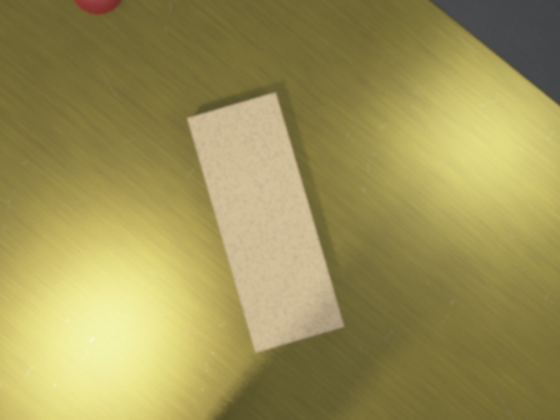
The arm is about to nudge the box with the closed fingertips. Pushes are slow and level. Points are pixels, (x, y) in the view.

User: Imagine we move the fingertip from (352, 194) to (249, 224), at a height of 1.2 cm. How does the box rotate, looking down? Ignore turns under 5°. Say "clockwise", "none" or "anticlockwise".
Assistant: none
